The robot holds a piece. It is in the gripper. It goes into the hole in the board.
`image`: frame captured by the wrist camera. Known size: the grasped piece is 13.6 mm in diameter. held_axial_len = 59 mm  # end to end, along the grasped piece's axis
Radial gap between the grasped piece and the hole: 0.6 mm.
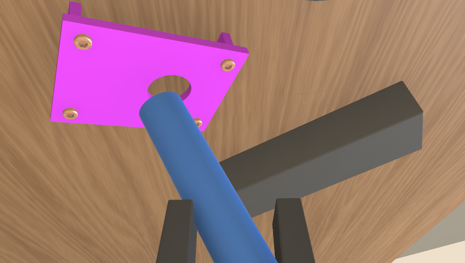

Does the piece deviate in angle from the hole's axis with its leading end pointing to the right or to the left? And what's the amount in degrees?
left, 15°

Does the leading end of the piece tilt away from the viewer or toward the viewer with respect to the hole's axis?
toward

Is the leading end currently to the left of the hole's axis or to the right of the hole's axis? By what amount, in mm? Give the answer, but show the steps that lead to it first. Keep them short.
Leading end at (160, 107), hole at (169, 90)
Gap along the axis ≈ 11.2 mm
Pushed straight in, it lands at (155, 80)
Its miss has a component of 11.8 px to the left
Scale that way ≈ 3.11 px/mm
Offset = 11.8 / 3.11 = 3.8 mm
=> left, 3.8 mm

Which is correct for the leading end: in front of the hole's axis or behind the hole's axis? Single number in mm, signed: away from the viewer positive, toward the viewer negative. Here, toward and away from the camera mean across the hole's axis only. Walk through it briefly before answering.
Leading end at (160, 107), hole at (169, 90)
Gap along the axis ≈ 11.2 mm
Pushed straight in, it lands at (155, 80)
Its miss has a component of 12.2 px toward the viewer
Scale that way ≈ 2.11 px/mm
Offset = 12.2 / 2.11 = 5.8 mm
=> -5.8

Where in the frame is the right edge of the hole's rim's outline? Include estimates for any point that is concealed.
(191, 87)

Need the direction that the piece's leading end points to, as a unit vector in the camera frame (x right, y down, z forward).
[-0.48, -0.76, 0.43]

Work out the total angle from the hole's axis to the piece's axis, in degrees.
16°
